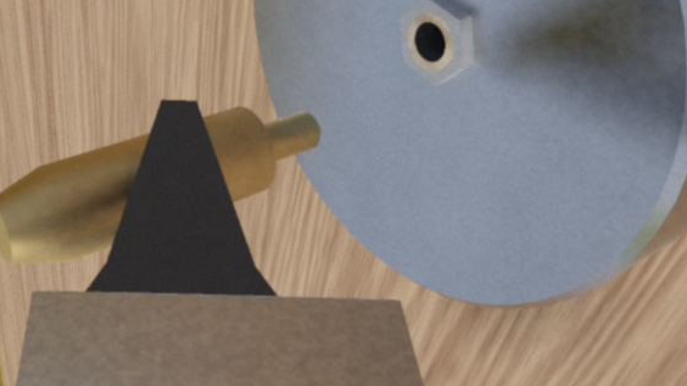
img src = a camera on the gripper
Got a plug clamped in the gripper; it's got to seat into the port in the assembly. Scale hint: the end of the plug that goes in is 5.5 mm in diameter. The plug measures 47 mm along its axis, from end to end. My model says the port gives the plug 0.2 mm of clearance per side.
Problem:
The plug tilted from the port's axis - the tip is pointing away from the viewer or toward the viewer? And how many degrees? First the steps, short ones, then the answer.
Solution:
If it were straight, the plug would be seen about 55° from end-on
It's seen about 54° from end-on
Its rear end leans 55 - 54 = 1° toward the viewer, so its tip points away from the viewer
Answer: away, 1°

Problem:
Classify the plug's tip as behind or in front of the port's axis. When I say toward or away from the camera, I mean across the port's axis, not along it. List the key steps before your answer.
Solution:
Tip at (312, 128), port at (429, 42)
Gap along the axis ≈ 17.6 mm
Pushed straight in, it lands at (403, 94)
Its miss has a component of 42.0 px away from the viewer
Scale that way ≈ 4.92 px/mm
Offset = 42.0 / 4.92 = 8.5 mm
Answer: behind
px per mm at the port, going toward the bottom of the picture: 7.1
